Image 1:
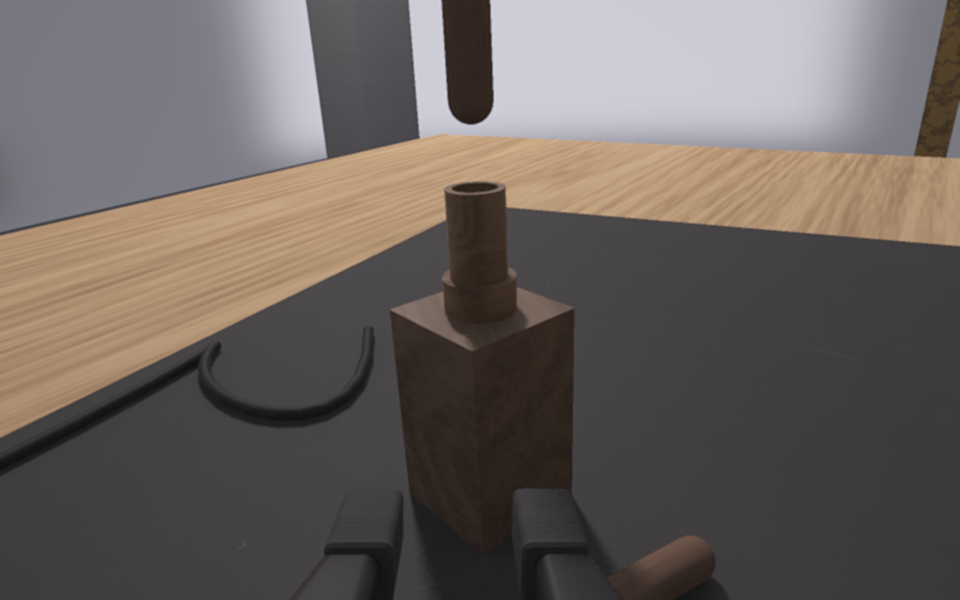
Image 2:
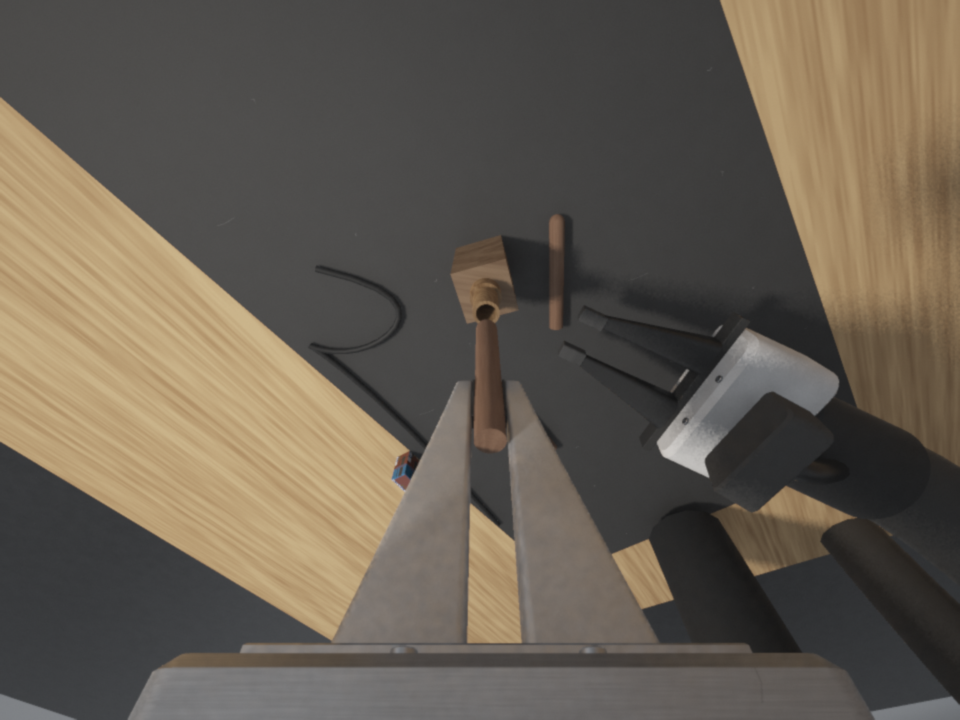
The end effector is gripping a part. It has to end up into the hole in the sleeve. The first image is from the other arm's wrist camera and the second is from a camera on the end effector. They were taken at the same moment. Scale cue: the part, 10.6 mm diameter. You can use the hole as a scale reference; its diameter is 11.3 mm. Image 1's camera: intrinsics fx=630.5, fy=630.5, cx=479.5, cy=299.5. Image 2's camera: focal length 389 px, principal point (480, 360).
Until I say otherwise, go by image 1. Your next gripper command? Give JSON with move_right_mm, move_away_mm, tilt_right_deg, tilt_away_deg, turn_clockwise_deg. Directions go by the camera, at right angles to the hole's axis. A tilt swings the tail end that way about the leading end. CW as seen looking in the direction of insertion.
{"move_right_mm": 0.0, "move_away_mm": 0.0, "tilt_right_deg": 0, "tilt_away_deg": 0, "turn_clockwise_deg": 0}
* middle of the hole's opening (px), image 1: (474, 187)
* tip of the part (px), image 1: (471, 124)
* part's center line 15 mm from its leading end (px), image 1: (468, 54)
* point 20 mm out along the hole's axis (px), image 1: (470, 100)
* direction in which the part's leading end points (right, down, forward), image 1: [0.04, 0.92, 0.38]
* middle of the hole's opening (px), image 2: (486, 313)
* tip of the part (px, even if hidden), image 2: (486, 325)
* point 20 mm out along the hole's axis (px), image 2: (486, 330)
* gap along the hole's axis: 14.6 mm
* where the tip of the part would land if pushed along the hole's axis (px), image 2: (486, 313)
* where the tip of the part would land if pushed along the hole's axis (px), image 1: (474, 187)
